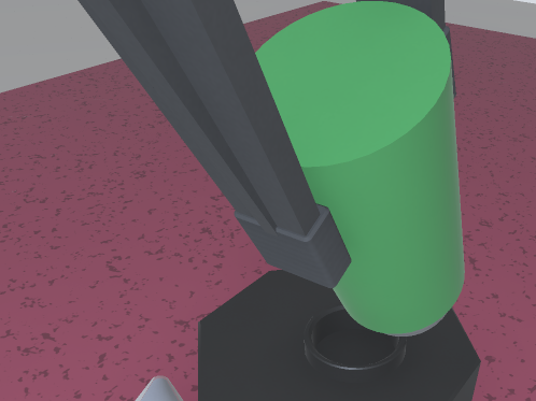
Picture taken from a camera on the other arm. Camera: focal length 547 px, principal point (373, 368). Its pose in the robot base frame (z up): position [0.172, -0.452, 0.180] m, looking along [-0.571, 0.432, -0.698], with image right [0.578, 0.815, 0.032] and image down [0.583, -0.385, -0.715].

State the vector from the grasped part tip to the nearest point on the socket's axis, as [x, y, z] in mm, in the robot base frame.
[-11.4, -10.2, 0.0]
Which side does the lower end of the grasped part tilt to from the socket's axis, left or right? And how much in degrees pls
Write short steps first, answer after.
Lower end at (406, 296)
50 mm back along its center line: (367, 174)
If it were straight, that would be at (422, 120)
The difference has a component of 53.0 px left
At about 4.53 px/mm, that's 53.0 / 4.53 = 11.7 mm
Its tail end leans asin(11.7 / 50) = 14° that way, so its lower end points right
Answer: 14° right
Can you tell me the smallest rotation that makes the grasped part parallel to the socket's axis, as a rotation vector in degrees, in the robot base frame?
[-24, -9, 0]
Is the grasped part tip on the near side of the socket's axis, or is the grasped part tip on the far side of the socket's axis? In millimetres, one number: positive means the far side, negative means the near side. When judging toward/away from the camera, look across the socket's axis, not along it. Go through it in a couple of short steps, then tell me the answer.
Lower end at (406, 296), socket at (355, 333)
Gap along the axis ≈ 17.6 mm
Pushed straight in, it lands at (402, 341)
Its miss has a component of 5.8 px to the near side
Scale that way ≈ 2.06 px/mm
Offset = 5.8 / 2.06 = 2.8 mm
Answer: -2.8
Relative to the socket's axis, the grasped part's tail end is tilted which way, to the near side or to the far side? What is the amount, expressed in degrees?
22° to the near side
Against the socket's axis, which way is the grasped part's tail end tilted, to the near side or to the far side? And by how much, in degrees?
22° to the near side
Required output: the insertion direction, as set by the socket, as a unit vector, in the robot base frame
[0.00, 0.00, -1.00]
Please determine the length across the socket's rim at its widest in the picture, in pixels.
88
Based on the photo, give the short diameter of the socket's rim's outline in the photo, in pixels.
57
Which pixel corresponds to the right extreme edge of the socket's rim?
(399, 335)
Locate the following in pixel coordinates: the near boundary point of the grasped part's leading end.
(409, 336)
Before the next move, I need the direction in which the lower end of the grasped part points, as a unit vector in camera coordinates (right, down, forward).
[0.22, 0.40, 0.89]
